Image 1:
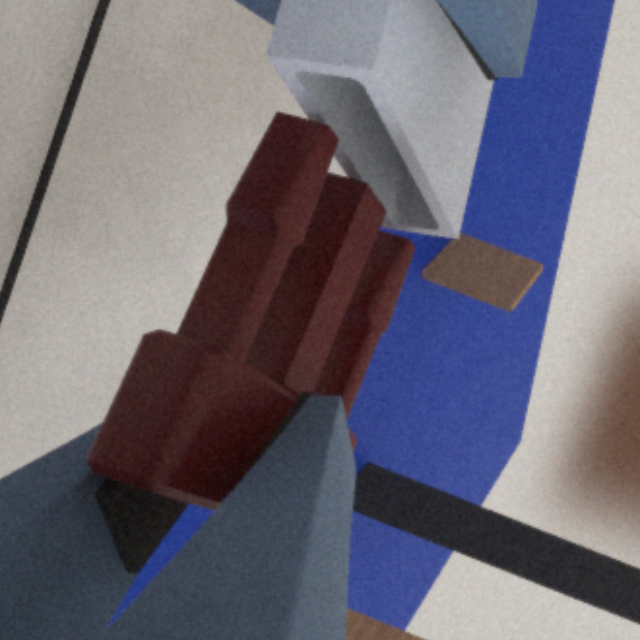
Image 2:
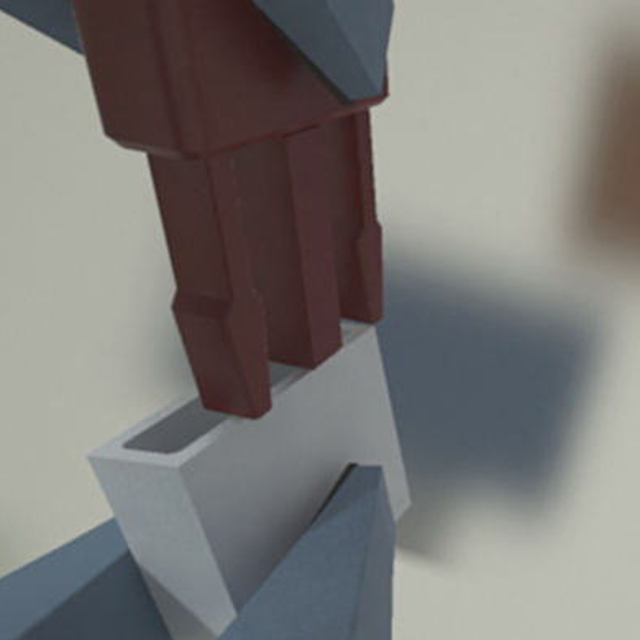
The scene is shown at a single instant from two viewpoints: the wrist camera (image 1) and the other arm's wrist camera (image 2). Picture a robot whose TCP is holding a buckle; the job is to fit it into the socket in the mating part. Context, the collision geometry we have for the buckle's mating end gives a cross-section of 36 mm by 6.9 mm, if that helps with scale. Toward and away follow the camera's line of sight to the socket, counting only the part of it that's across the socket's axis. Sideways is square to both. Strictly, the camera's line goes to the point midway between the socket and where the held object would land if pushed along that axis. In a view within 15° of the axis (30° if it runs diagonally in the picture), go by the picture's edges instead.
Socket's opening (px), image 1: (378, 162)
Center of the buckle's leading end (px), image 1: (354, 188)
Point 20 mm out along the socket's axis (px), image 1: (341, 312)
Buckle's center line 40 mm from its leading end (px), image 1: (232, 477)
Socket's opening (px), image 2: (252, 380)
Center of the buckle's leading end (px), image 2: (304, 356)
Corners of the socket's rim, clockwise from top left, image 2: (115, 448), (309, 326), (355, 330), (174, 455)
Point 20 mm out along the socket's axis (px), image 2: (202, 218)
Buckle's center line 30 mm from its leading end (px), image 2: (271, 103)
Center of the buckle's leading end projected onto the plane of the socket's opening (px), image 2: (307, 367)
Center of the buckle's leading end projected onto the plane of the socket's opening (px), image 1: (357, 178)

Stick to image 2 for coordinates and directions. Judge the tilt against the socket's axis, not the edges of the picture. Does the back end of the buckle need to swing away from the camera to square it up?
Yes

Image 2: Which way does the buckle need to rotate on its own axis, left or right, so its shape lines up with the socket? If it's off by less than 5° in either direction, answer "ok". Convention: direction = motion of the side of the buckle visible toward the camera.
ok

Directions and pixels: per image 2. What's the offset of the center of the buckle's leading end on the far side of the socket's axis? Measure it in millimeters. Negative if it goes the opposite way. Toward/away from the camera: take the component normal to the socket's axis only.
+1.1

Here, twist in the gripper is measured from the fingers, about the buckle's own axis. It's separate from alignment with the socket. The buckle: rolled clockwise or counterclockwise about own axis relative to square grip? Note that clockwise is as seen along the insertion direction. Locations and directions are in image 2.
Counterclockwise

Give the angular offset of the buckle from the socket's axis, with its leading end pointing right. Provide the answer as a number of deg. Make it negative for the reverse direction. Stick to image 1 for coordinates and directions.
+8

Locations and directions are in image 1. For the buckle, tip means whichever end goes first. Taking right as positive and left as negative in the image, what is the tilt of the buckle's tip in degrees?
8°
